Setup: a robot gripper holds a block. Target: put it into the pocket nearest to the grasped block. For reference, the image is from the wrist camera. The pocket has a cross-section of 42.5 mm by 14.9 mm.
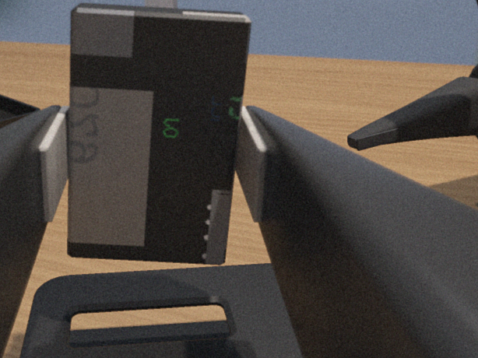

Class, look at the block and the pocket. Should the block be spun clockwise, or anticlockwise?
anticlockwise

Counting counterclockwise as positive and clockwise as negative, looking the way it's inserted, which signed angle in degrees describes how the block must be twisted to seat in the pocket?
4°

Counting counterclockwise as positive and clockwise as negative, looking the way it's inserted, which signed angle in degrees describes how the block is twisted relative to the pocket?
-4°

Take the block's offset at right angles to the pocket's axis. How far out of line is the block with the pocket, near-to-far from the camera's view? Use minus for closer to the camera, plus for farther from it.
+5.0 mm

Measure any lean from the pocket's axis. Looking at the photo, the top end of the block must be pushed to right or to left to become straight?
left

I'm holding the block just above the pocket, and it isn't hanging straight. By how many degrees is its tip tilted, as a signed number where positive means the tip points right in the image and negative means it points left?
-5°

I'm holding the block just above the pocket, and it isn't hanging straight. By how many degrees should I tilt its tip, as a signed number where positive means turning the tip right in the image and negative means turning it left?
5°
